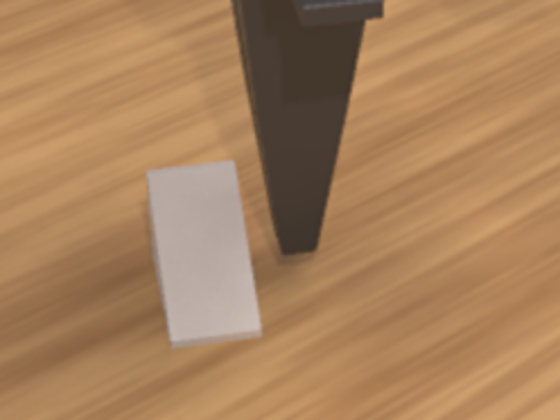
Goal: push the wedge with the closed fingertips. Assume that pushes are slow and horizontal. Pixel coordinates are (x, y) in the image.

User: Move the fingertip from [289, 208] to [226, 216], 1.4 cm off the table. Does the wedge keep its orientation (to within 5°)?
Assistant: No.
